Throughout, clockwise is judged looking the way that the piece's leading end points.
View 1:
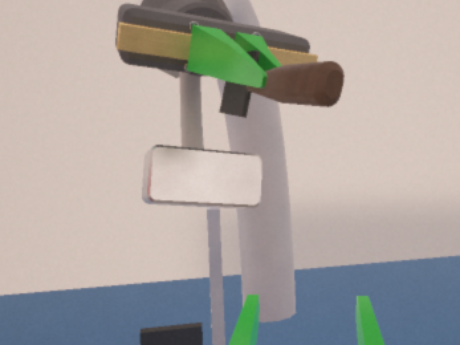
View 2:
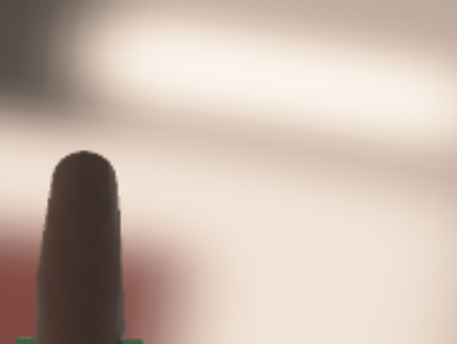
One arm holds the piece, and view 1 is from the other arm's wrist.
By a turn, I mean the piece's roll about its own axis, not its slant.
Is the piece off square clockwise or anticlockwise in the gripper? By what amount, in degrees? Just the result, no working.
Anticlockwise, 6 degrees
